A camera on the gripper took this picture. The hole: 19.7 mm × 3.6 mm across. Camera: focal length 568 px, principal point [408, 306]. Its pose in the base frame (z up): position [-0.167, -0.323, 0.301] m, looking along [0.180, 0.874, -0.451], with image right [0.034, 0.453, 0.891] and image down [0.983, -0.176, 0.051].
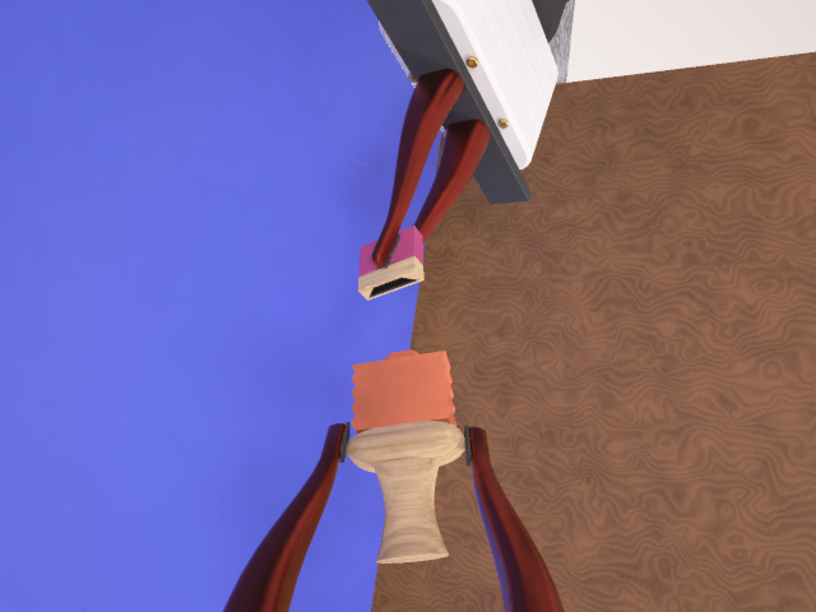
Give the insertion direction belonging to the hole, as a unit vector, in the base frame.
[-0.68, 0.67, -0.31]
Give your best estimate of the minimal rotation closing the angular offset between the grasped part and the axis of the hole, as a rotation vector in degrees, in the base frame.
[2, 1, -3]
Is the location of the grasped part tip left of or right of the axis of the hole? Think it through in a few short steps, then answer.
Tip at [400, 352], hole at [390, 286]
Gap along the axis ≈ 24.5 mm
Pushed straight in, it lands at [401, 298]
Its miss has a component of 11.2 px right
Scale that way ≈ 2.63 px/mm
Offset = 11.2 / 2.63 = 4.3 mm
So: right
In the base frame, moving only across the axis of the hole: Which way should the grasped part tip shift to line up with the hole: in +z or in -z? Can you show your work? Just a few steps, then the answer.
Move right ≈ -4.3 mm, along [0.05, 0.47, 0.88]
Move away from the camera ≈ -7.4 mm, along [0.73, 0.58, -0.35]
z: -4.3 × 0.88 + -7.4 × -0.35 = -1.2 mm
So: -z
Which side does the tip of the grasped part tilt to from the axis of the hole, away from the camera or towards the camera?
towards
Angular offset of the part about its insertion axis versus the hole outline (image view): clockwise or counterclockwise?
clockwise
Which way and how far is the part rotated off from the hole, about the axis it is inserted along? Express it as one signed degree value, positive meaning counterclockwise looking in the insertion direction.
-17°
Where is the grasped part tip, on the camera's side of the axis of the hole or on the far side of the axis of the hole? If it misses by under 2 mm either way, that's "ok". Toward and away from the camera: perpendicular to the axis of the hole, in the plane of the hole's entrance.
far side
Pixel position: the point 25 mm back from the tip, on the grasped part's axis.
[404, 417]
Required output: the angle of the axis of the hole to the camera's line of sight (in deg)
51 deg
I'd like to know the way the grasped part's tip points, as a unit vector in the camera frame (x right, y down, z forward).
[-0.05, -0.82, 0.57]
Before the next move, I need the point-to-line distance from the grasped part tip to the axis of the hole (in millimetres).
8.6 mm
